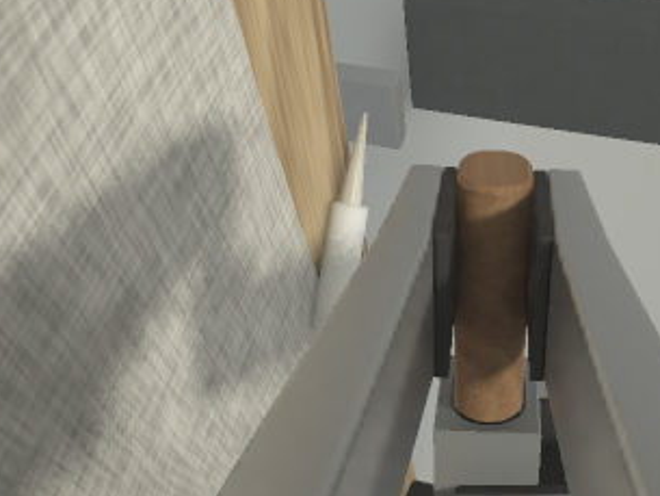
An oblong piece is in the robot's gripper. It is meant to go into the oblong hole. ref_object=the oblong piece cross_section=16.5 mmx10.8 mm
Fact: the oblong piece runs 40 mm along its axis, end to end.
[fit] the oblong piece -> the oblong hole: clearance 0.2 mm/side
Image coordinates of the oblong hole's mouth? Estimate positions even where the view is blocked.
(488, 391)
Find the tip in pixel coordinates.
(488, 394)
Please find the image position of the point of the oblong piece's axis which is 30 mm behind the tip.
(493, 228)
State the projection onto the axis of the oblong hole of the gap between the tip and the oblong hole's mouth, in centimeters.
0.15 cm
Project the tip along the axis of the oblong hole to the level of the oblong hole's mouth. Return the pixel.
(488, 401)
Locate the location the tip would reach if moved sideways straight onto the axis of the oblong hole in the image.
(488, 384)
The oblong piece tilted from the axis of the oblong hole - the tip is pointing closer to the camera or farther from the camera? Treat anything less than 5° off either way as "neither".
neither
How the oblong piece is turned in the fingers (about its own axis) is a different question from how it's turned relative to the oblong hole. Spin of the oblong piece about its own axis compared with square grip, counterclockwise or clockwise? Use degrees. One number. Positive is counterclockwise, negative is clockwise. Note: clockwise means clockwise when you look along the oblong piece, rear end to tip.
0
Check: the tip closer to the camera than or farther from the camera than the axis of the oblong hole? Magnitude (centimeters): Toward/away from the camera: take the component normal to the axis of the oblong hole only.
Closer, 0.28 cm
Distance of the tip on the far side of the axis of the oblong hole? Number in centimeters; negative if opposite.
-0.28
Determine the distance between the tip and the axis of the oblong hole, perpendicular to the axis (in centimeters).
0.28 cm
